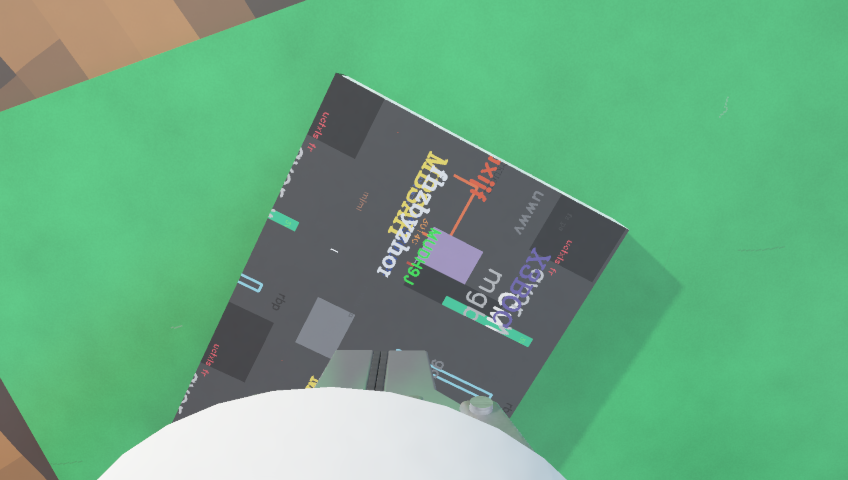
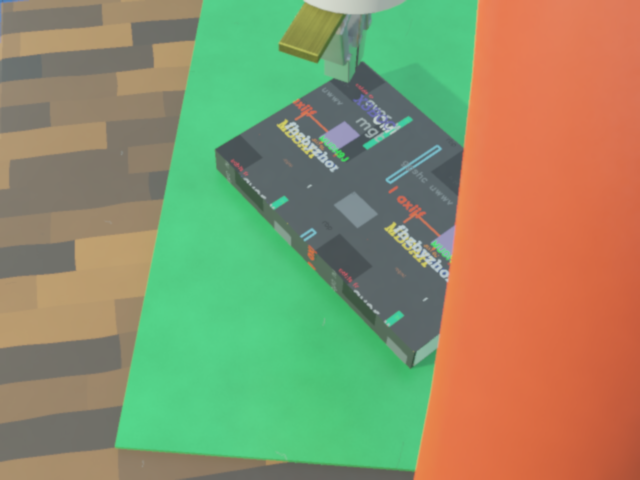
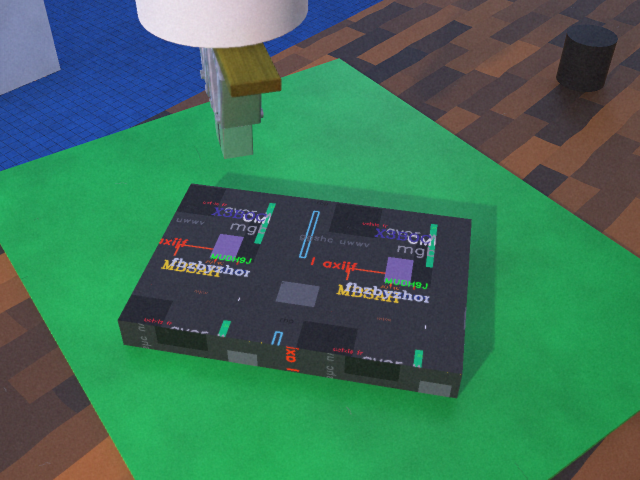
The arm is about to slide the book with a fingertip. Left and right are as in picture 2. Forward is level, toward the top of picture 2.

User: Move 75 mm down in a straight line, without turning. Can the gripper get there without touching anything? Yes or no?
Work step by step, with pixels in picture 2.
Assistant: Path of the gripper's tip: (344, 65) to (337, 149)
Height above the table: 108 mm to 33 mm
Nothing is in the way.
Answer: Yes
